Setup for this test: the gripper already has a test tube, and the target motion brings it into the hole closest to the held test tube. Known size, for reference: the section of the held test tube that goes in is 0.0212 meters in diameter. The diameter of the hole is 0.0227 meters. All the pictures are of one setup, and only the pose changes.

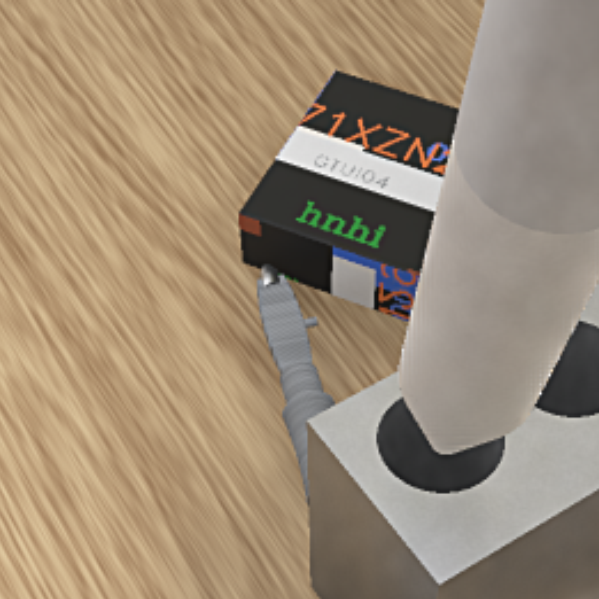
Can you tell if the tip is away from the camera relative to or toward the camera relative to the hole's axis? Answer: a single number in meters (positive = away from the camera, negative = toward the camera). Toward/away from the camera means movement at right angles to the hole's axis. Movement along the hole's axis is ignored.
-0.007

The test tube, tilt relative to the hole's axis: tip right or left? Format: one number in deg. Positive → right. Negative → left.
-5
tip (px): [445, 440]
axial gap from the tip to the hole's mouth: 0.008 m

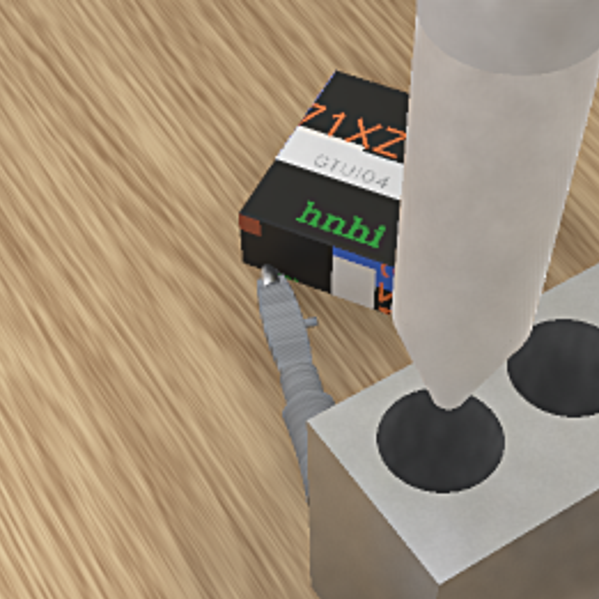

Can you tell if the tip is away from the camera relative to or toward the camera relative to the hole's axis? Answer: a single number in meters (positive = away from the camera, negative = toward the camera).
0.000

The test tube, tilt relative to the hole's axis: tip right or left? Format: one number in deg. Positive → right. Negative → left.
0
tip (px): [448, 396]
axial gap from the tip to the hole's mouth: 0.011 m

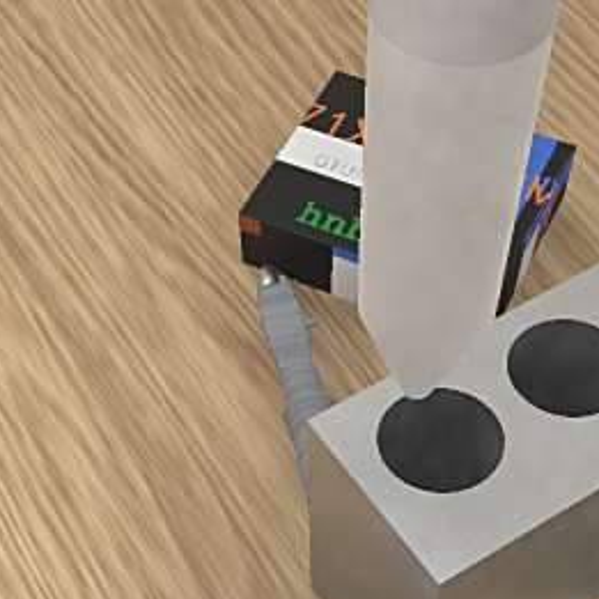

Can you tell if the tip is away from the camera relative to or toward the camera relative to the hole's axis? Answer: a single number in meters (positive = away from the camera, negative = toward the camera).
0.003

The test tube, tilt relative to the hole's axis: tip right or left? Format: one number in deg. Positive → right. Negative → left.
0
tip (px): [416, 386]
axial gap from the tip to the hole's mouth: 0.009 m

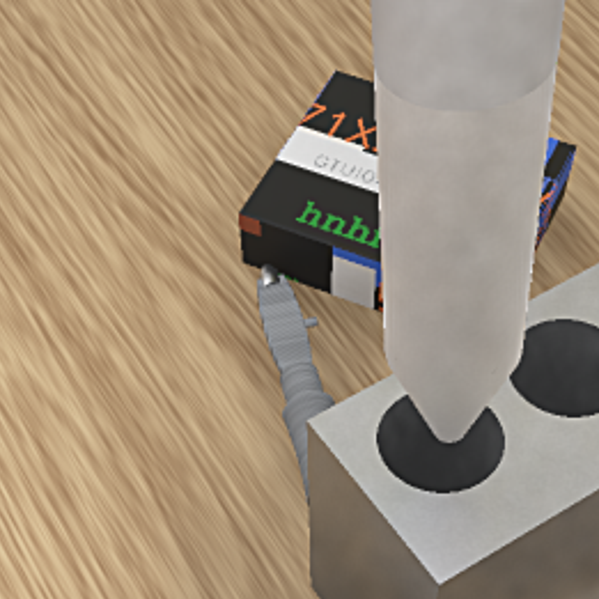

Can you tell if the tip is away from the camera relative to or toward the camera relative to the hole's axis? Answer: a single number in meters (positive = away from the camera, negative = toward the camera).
-0.002

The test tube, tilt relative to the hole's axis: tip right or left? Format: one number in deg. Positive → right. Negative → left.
6
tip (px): [449, 430]
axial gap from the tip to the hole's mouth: 0.005 m
